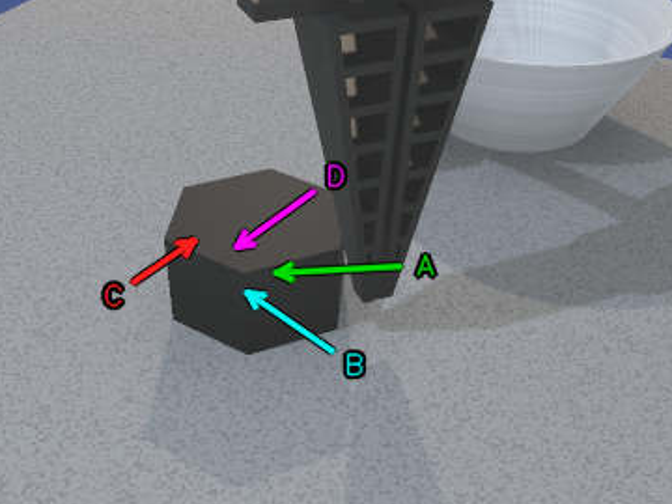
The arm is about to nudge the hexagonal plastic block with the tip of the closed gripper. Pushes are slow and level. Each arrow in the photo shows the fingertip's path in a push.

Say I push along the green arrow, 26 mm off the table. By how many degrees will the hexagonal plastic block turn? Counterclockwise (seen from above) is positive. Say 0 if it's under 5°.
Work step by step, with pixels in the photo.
The push goes from [399, 266] to [276, 273].
In the photo, it goes mostly left.
The center of mass is at [259, 257]. Projected to the push's height, it's at [259, 244].
The push's line passes below the center of mass.
Pushing left, below the center of mass, turns it clockwise.
Answer: -29
